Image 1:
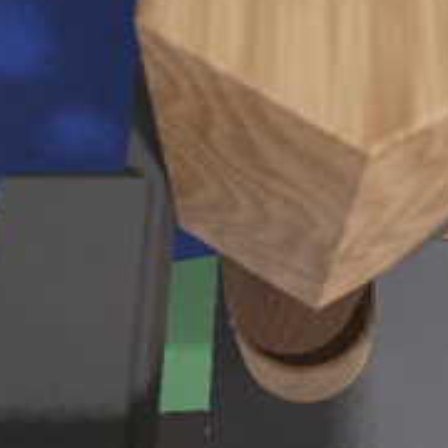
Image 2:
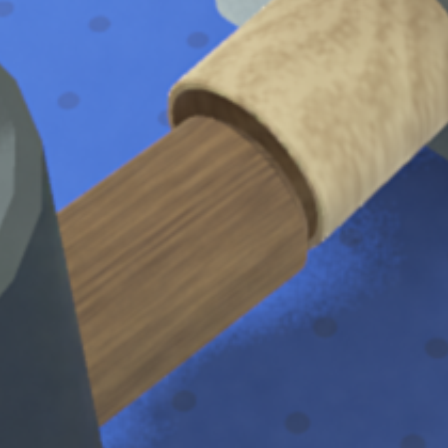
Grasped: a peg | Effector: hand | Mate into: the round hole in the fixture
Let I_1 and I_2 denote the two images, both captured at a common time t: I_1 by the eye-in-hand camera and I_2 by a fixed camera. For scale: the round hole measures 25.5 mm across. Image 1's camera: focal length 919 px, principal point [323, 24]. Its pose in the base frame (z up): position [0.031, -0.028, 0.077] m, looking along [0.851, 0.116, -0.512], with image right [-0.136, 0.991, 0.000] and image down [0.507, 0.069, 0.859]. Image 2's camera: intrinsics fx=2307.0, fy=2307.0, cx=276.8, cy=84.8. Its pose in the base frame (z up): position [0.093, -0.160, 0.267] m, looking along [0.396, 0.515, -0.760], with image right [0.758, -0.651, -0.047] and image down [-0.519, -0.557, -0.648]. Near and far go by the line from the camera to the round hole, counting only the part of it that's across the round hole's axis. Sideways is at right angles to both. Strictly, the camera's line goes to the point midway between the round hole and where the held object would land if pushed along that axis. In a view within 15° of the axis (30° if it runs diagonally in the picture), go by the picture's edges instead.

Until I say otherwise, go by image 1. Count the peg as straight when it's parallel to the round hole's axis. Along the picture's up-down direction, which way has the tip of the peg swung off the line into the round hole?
Upward

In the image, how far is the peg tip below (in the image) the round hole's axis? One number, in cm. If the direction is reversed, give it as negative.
-0.14

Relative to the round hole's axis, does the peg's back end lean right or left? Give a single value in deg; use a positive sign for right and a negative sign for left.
+4

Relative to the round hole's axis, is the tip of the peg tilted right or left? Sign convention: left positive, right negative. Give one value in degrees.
+4

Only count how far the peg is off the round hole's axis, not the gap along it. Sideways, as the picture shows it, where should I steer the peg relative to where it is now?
Further right

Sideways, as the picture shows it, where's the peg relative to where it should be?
Too far left
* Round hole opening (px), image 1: [303, 295]
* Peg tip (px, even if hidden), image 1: [290, 286]
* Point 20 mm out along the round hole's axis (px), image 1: [300, 264]
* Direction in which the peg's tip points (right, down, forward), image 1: [-0.08, 0.47, 0.88]
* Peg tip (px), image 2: [252, 188]
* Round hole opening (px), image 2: [243, 167]
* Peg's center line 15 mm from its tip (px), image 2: [166, 252]
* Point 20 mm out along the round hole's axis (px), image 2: [137, 263]
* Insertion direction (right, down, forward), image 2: [0.66, -0.59, 0.46]
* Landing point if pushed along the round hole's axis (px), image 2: [258, 183]
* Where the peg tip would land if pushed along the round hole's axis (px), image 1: [290, 288]

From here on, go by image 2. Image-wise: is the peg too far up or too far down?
Too far down

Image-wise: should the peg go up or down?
Up
